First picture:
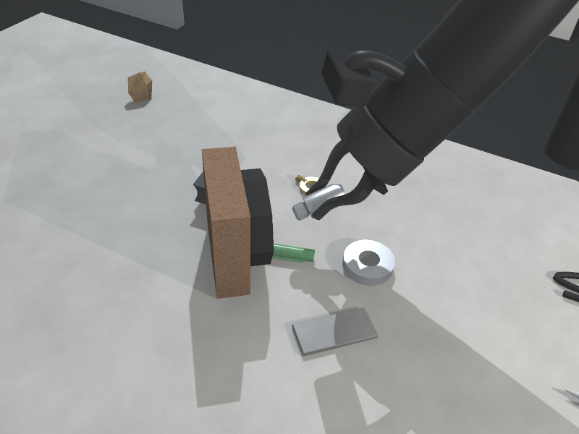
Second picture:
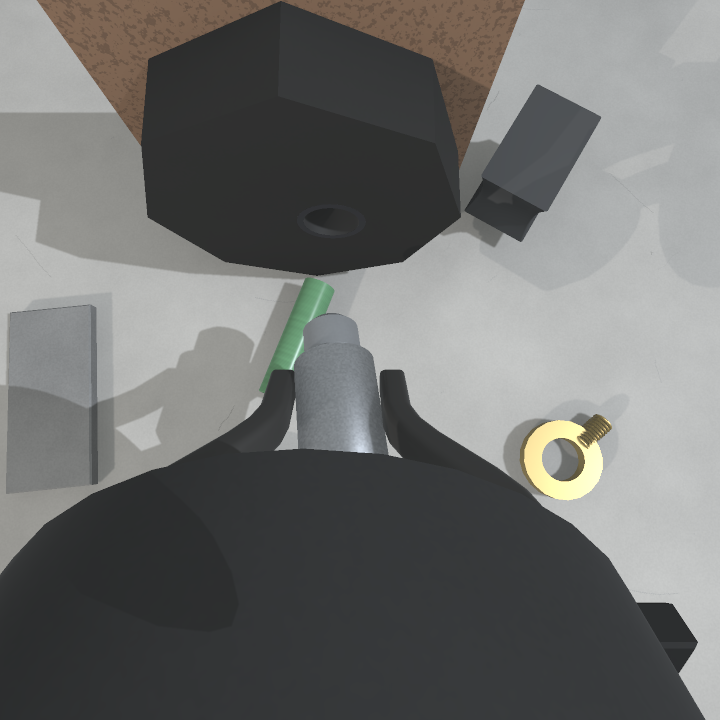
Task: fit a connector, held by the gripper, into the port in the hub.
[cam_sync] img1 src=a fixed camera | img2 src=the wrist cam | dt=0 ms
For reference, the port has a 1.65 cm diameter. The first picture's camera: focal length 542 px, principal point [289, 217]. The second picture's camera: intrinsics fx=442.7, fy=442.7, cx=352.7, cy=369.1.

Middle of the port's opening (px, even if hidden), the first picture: [264, 212]
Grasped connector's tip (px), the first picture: [294, 214]
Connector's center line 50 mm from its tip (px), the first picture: [341, 192]
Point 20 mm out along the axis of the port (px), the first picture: [284, 210]
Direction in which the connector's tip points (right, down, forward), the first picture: [-0.91, 0.42, 0.00]
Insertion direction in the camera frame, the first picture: [-0.98, 0.10, -0.17]
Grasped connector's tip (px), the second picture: [329, 324]
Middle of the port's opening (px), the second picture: [331, 222]
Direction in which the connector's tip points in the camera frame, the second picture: [-0.11, -0.86, 0.50]
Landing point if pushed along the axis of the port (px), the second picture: [330, 230]
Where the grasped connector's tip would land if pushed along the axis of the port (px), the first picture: [264, 217]
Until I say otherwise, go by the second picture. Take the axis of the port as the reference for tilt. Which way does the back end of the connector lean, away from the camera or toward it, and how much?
Toward the camera, 21 degrees.
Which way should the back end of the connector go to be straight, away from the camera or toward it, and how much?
Away from the camera, 21 degrees.
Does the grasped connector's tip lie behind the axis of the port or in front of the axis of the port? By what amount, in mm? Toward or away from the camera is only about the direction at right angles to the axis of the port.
Behind, 5.3 mm
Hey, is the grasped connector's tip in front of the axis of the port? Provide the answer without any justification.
No
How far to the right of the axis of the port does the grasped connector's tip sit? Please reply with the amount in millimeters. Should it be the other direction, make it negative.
-0.2
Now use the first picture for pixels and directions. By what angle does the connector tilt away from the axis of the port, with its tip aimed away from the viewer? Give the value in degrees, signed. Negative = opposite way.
10
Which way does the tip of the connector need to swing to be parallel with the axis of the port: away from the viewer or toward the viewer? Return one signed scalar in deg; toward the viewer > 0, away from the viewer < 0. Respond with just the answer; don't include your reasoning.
10
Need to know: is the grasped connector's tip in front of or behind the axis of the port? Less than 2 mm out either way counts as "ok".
Behind
